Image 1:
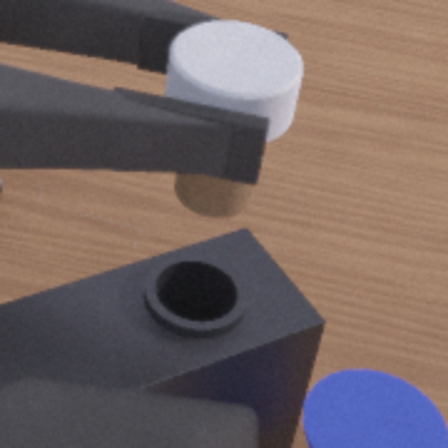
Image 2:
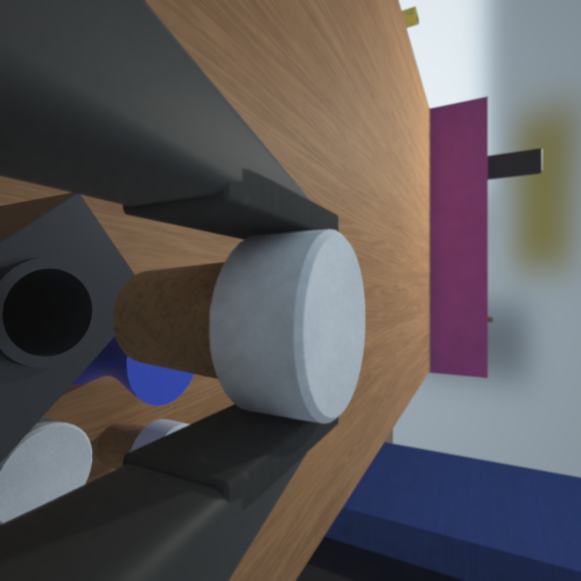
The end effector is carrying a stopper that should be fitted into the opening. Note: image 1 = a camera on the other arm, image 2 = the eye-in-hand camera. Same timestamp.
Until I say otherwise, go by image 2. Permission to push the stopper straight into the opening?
Yes. It's lined up and straight, so push it straight in.
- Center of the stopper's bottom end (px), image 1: (213, 191)
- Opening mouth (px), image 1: (196, 290)
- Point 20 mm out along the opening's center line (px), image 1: (205, 239)
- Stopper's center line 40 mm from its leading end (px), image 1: (234, 71)
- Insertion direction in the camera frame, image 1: [-0.08, 0.80, 0.59]
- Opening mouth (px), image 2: (52, 312)
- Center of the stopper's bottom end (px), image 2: (153, 316)
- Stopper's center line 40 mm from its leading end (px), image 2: (315, 323)
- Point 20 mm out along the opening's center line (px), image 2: (100, 314)
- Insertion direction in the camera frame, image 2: [-0.89, 0.00, 0.45]
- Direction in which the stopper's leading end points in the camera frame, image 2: [-0.89, 0.00, 0.45]
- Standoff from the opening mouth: 37.9 mm
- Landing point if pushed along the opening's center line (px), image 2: (51, 312)
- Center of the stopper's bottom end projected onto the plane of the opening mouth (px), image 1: (196, 290)
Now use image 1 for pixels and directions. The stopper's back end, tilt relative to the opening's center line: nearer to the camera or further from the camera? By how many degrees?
0 deg
